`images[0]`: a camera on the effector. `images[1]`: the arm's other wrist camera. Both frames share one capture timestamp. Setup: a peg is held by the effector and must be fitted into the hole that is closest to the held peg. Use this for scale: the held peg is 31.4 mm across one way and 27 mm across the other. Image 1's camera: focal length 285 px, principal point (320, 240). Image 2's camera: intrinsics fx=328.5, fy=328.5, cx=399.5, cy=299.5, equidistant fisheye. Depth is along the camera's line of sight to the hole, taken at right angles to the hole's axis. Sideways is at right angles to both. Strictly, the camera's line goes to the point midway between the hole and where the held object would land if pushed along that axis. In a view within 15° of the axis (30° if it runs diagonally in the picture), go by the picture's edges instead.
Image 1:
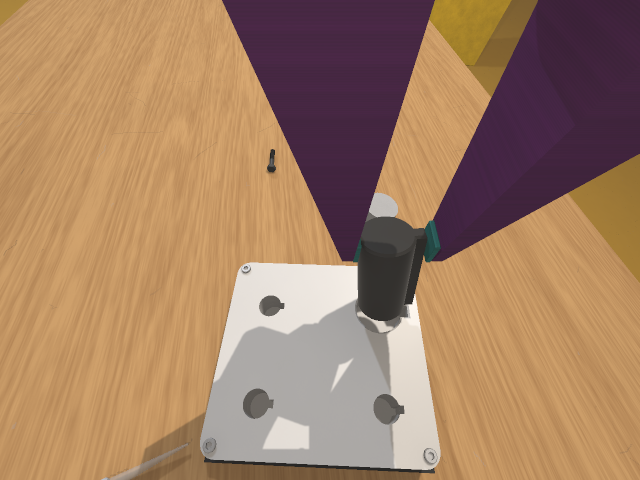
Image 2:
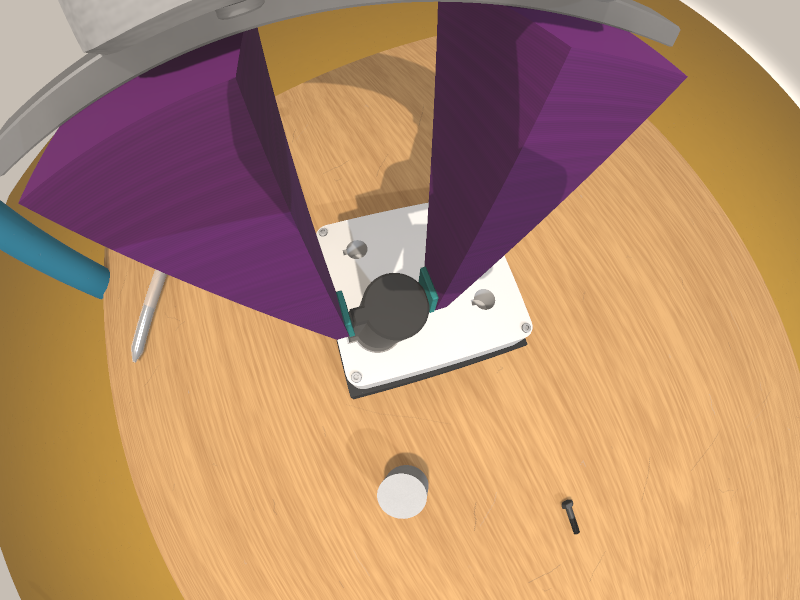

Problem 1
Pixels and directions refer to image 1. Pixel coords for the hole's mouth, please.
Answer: (378, 309)
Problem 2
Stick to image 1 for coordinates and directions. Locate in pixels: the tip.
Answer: (380, 301)
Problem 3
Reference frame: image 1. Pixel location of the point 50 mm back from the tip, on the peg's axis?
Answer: (385, 244)
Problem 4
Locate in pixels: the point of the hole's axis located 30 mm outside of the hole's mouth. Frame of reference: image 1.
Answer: (388, 289)
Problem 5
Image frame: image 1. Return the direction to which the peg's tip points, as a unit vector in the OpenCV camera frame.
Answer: [0.10, 0.70, 0.70]
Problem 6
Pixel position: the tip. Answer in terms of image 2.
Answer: (378, 324)
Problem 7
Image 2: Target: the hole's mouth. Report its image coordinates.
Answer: (377, 327)
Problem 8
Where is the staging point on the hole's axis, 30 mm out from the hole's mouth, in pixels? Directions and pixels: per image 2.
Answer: (375, 312)
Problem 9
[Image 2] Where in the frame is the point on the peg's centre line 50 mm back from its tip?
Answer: (393, 308)
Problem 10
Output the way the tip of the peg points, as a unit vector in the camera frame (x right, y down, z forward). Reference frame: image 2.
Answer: [-0.19, 0.20, 0.96]
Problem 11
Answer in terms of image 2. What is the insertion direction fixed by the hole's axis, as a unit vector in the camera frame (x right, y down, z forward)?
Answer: [-0.03, 0.34, 0.94]
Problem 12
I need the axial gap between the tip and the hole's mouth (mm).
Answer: 11 mm
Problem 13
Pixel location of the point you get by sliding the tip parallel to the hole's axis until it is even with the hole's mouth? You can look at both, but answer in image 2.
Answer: (379, 329)
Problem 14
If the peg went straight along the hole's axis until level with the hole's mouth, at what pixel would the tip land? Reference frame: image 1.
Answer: (377, 308)
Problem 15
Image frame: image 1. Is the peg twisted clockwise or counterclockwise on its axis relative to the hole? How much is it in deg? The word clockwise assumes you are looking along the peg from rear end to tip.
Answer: counterclockwise, 2°
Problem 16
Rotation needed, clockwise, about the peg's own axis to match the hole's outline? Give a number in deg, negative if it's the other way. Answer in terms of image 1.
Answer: 2
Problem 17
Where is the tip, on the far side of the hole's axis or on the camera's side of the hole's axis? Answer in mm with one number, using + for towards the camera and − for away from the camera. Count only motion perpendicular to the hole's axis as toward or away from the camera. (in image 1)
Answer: 0
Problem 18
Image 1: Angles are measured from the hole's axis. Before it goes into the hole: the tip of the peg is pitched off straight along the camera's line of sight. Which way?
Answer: Toward the lens
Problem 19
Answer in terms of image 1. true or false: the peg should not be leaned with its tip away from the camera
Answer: false
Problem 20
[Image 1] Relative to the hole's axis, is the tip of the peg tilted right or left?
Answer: right
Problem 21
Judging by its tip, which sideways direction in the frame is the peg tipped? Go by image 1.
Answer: Right
